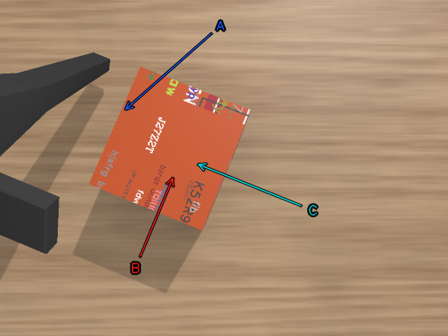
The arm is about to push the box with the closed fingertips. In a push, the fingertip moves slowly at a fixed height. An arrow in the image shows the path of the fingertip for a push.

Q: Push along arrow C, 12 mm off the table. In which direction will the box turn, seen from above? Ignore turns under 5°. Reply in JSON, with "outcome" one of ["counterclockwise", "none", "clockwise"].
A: {"outcome": "none"}

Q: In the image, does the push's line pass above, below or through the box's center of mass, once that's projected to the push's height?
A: Through it

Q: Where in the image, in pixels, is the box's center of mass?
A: (176, 154)

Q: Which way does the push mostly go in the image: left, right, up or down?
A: left

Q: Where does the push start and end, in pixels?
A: From (301, 205) to (198, 164)
